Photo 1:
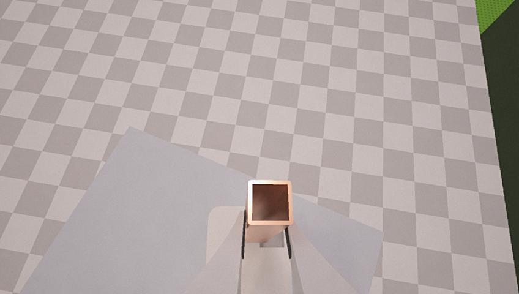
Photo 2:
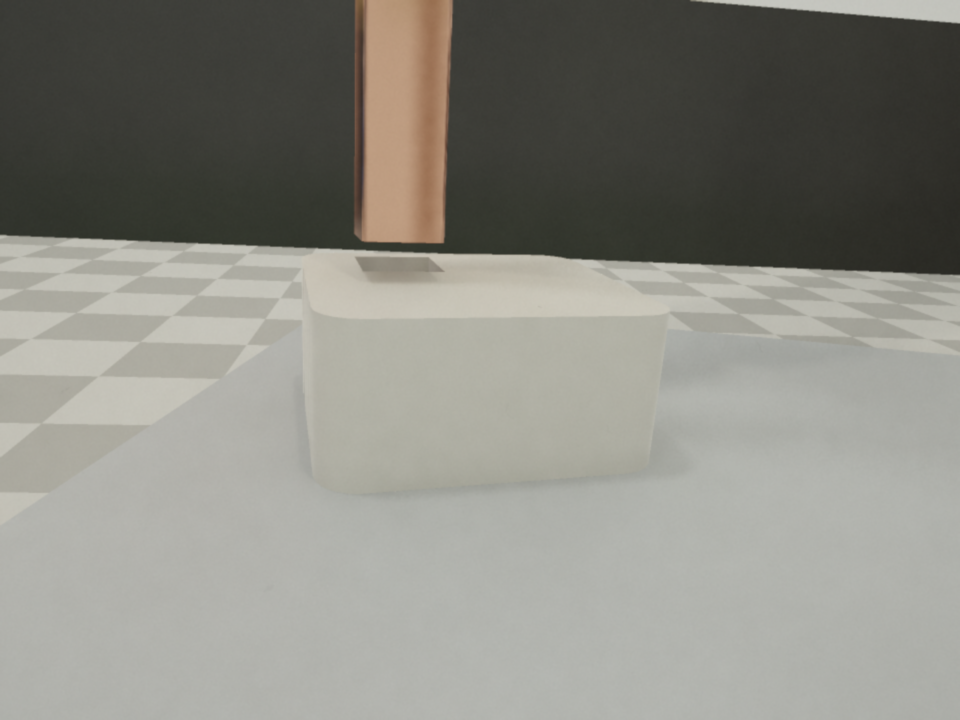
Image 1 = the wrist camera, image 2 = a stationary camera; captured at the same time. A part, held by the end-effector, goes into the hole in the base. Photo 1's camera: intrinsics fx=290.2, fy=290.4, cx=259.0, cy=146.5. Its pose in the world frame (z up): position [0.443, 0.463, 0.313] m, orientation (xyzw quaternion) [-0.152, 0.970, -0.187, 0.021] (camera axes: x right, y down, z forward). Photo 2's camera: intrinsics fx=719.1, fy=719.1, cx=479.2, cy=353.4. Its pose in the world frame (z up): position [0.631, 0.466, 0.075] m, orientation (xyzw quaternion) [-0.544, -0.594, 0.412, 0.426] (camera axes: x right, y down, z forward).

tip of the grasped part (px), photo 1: (254, 230)
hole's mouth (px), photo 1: (271, 235)
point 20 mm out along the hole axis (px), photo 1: (273, 232)
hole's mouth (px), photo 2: (397, 263)
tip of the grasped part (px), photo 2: (397, 237)
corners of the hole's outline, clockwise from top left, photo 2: (354, 256), (428, 257), (444, 271), (362, 271)
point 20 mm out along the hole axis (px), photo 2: (399, 190)
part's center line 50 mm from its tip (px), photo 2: (402, 23)
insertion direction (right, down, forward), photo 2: [-0.06, 0.95, 0.30]
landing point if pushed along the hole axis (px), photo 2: (396, 275)
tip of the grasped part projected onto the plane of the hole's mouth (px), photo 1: (254, 231)
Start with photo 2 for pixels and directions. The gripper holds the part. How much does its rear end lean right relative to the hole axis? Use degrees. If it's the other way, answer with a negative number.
-0.3
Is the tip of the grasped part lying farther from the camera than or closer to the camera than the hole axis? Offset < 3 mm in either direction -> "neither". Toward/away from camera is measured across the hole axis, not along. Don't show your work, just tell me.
closer
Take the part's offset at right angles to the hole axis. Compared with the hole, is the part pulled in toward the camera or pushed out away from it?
Pulled in
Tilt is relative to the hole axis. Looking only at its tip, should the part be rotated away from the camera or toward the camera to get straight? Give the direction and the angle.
Away from the camera, 2.9°
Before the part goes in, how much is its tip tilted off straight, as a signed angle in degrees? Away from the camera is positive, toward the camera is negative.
-2.9°
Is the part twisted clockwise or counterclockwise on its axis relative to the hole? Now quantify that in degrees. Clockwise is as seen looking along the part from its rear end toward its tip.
0.0 degrees
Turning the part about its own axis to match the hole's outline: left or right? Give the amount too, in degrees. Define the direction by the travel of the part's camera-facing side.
0.0 degrees
